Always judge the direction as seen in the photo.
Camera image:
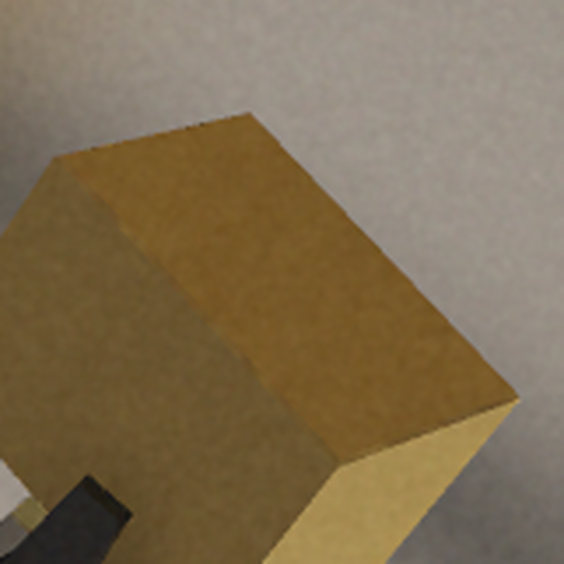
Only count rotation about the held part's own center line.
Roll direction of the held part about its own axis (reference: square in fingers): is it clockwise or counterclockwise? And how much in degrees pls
clockwise, 13°
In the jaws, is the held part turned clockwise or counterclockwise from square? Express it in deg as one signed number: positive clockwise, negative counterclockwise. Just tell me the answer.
13
